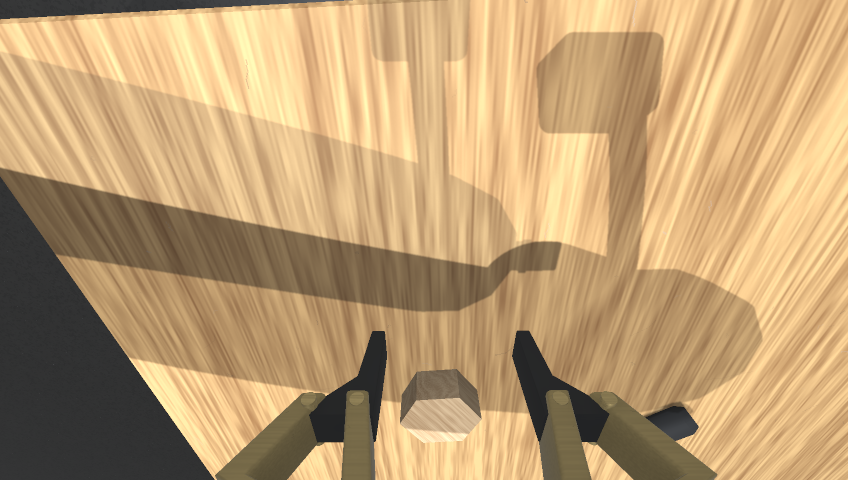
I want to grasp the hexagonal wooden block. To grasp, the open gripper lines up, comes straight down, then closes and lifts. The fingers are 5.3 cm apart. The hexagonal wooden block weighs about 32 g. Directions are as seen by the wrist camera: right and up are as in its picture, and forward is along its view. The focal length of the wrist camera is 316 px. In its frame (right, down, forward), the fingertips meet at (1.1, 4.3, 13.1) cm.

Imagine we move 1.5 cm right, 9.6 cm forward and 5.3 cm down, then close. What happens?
A finger hits the hexagonal wooden block on the way in.
